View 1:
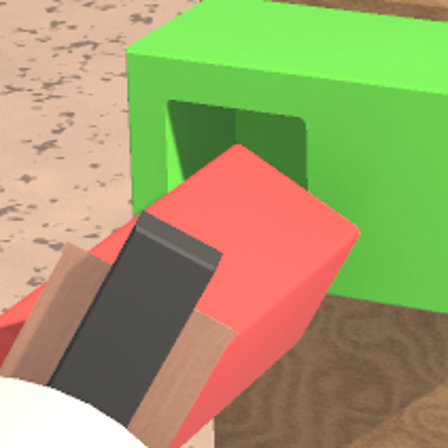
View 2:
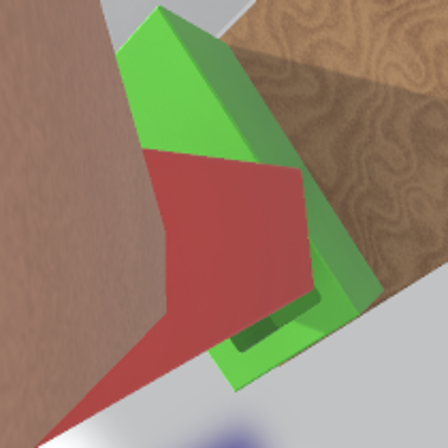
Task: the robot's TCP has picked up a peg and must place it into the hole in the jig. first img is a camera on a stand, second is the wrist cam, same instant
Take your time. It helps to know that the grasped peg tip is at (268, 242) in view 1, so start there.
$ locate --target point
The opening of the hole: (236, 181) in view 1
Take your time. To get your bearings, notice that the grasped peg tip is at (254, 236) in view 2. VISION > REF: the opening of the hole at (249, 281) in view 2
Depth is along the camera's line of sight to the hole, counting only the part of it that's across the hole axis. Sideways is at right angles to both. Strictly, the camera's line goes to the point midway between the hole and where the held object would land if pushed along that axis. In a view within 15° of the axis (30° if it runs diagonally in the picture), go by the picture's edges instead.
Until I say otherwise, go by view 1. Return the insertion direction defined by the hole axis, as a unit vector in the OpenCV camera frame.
[0.43, -0.29, 0.86]
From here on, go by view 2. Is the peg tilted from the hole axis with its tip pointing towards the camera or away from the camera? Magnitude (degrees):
0°
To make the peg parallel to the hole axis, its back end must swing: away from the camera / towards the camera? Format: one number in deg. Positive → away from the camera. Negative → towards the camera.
0
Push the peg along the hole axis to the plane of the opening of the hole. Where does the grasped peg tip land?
(259, 235)
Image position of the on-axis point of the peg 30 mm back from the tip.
(193, 247)
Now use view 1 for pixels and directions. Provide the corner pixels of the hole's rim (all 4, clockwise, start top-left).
(164, 98), (306, 118), (309, 265), (169, 243)
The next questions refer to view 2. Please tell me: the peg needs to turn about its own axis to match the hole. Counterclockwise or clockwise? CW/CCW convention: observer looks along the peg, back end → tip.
counterclockwise
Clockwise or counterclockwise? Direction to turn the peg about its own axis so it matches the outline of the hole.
counterclockwise
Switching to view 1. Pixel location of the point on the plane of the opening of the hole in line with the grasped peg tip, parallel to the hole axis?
(276, 235)
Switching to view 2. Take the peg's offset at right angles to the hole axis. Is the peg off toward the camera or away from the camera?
toward the camera
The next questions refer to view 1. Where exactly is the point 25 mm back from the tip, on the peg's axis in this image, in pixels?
(208, 290)
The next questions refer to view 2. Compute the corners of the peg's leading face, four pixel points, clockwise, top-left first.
(198, 186), (298, 173), (310, 286), (215, 292)
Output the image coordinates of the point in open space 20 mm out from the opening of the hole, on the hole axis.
(214, 295)
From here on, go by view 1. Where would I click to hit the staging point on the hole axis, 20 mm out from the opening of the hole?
(188, 218)
